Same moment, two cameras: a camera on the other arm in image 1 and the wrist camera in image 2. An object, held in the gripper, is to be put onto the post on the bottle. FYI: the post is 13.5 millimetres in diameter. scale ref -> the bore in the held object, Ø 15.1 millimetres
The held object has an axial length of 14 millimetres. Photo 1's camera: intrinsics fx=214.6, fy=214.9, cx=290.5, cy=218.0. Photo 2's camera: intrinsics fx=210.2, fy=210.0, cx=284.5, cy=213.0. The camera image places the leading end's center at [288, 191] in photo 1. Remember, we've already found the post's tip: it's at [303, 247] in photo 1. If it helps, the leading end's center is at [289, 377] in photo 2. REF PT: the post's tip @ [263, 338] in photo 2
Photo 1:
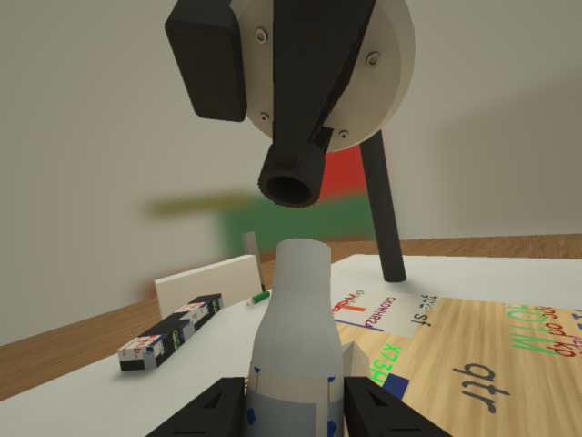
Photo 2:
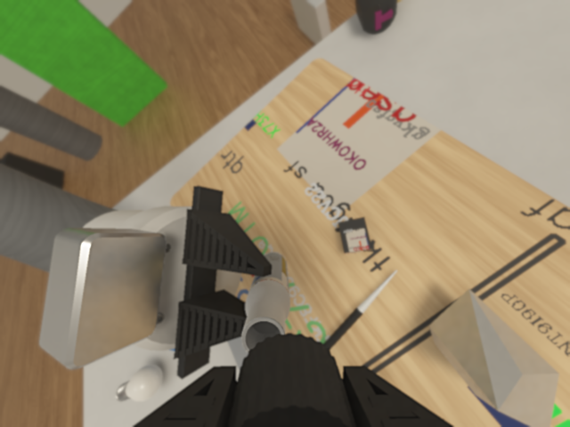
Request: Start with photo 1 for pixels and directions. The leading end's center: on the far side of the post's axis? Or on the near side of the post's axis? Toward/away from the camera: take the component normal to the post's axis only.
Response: Far side
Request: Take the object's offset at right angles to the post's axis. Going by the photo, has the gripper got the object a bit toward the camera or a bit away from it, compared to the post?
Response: A bit away from the camera, 6.6 mm.
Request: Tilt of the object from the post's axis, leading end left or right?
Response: Left
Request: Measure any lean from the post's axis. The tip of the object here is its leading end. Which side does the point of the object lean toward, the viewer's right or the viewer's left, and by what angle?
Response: The viewer's left, 7°
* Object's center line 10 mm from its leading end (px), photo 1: [294, 167]
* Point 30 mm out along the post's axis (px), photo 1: [309, 156]
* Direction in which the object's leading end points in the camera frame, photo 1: [-0.21, 0.87, -0.44]
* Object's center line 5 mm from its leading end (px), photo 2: [290, 402]
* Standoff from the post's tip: 20.8 mm
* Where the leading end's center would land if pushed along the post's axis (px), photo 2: [286, 321]
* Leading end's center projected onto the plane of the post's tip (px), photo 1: [281, 253]
